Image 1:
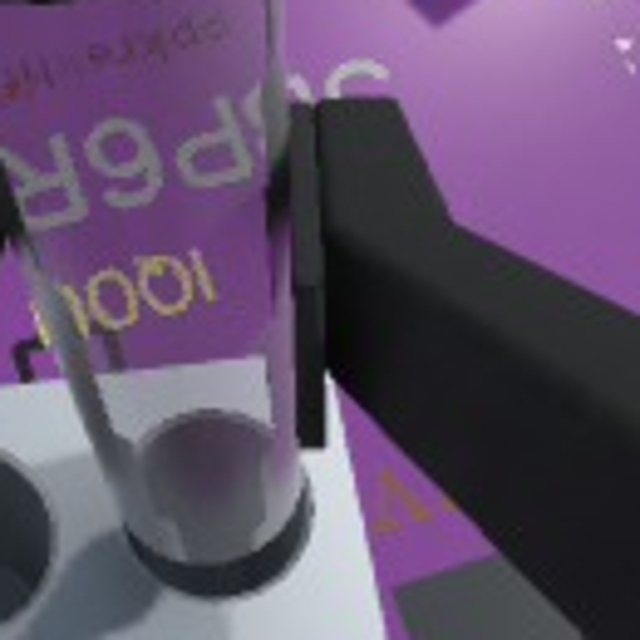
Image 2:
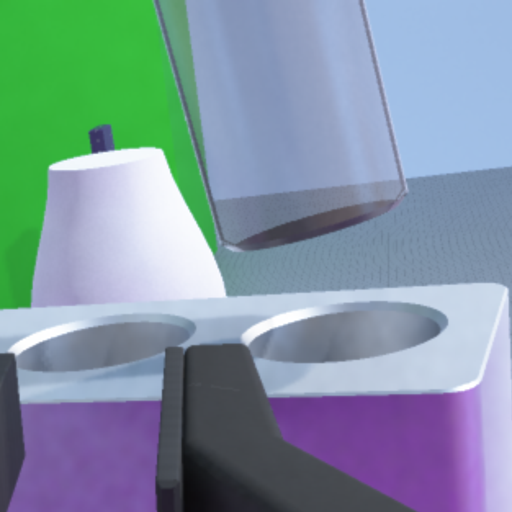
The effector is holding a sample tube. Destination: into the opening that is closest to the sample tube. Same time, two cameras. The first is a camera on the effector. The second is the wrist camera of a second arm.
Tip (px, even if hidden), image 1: (206, 471)
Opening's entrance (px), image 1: (214, 503)
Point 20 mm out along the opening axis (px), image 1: (231, 453)
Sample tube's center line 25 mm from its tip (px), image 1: (190, 397)
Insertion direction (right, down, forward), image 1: [-0.12, 0.43, 0.89]
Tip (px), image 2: (314, 225)
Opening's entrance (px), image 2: (342, 330)
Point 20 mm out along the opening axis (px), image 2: (327, 166)
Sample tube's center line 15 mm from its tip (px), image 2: (283, 100)
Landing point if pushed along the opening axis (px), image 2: (324, 330)
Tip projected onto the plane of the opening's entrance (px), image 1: (197, 504)

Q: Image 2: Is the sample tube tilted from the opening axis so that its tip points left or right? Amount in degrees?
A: 9 degrees right

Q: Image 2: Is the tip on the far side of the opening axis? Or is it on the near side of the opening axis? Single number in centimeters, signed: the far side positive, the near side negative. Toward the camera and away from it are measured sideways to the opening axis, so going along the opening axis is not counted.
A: 0.08

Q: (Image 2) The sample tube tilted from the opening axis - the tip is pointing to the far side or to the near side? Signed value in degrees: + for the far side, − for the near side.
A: -4

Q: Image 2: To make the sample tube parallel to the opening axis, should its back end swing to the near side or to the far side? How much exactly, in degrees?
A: 4 degrees to the near side

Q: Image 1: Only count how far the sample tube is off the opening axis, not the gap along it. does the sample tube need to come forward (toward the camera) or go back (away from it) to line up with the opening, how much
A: back, 0.7 mm

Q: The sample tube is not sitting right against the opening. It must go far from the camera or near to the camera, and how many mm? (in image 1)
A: Far from the camera, by 0.7 mm.

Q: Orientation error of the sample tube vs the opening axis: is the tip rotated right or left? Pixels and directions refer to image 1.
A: Right
